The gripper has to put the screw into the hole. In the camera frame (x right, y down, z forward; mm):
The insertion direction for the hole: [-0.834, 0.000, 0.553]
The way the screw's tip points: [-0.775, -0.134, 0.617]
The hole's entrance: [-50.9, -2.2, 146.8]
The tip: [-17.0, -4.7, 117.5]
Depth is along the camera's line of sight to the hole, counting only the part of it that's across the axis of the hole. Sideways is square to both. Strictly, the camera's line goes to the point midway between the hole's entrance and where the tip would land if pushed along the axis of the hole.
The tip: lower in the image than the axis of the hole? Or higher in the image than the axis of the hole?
Higher

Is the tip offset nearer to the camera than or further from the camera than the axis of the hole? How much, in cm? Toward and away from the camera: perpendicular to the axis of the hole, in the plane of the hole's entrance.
Nearer, 0.55 cm

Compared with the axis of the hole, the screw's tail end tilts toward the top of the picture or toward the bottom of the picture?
Down

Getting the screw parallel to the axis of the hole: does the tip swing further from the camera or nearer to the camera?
Nearer
